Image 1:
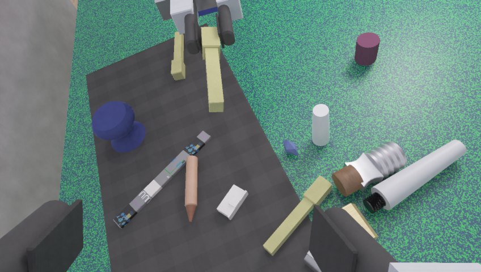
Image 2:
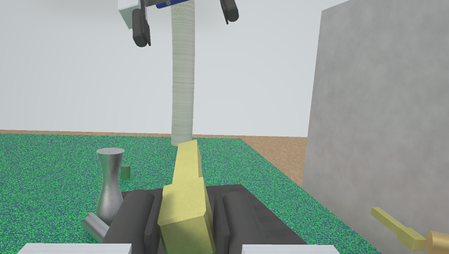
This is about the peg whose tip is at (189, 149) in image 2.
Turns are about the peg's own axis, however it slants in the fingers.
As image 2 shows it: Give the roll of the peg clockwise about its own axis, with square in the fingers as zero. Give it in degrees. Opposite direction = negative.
-16
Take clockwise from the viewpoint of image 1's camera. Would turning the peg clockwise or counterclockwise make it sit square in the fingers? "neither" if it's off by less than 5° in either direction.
counterclockwise
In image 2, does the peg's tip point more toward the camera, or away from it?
away
